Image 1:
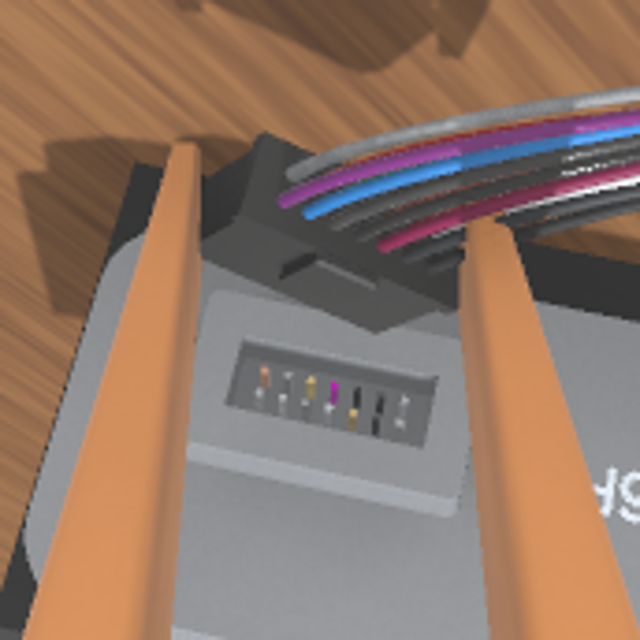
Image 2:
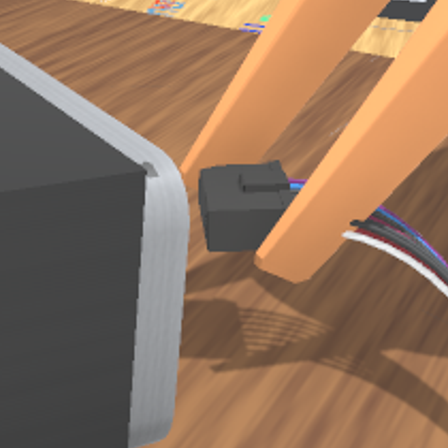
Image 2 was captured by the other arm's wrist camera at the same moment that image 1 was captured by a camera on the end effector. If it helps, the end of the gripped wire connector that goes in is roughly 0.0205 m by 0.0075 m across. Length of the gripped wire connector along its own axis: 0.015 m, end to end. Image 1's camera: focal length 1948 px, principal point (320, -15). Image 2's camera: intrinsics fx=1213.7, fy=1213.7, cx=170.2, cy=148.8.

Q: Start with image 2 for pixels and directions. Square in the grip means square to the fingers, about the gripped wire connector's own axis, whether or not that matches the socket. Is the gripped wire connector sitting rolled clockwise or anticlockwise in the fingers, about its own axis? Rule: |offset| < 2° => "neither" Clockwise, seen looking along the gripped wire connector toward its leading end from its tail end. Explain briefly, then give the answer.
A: Across its leading end, its midline runs from (202, 187) to (202, 227)
Square in the fingers, that would run from (203, 190) to (202, 223)
So it's rolled about 17° clockwise
So: clockwise
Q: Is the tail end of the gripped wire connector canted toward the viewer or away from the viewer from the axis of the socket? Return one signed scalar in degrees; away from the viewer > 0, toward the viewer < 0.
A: -27
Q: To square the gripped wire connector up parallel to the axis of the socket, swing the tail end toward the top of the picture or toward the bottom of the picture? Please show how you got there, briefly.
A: Leading end at (202, 207)
10 mm back along its center line: (260, 205)
If it were straight, that would be at (250, 199)
The difference has a component of 7.9 px toward the bottom of the picture
At about 5.71 px/mm, that's 7.9 / 5.71 = 1.4 mm
Its tail end leans asin(1.4 / 10) = 8° that way, so its leading end points toward the top of the picture
So: up
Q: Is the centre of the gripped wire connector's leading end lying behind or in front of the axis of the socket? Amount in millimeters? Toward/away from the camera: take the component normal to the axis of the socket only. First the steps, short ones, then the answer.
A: Image 2: leading end at (202, 207), socket at (83, 229)
Image 1: leading end at (290, 257), socket at (331, 391)
Let g be the gap along the axis, d the offset away from image 2's camera, and s the offset downward in image 2
s ≈ -0.2 mm
In image 2 it looks 20.9 mm out along the axis: 0.9 g - 0.43 d = 20.9
In image 1 it looks -4.1 mm across the axis (right is positive): -0.78 d + 0.62 s = -4.1
Solving: g = 25.7 mm, d = 5.1 mm
So: 5.1 mm behind
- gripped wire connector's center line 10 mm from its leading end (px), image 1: (338, 233)
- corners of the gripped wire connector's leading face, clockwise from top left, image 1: (205, 178), (393, 262), (374, 334), (182, 251)
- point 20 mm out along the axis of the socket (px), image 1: (333, 312)
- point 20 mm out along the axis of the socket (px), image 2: (190, 210)
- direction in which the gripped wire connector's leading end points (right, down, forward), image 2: [-1.00, 0.03, -0.04]
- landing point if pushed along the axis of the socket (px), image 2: (69, 230)
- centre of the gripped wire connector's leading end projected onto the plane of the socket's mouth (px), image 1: (293, 362)
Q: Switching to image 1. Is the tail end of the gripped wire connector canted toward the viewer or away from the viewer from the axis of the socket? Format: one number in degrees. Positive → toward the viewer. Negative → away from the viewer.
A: 12
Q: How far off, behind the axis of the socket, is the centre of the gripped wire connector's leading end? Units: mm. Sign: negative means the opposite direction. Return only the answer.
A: 3.1
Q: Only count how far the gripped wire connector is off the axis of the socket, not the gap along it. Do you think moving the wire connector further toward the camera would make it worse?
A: No
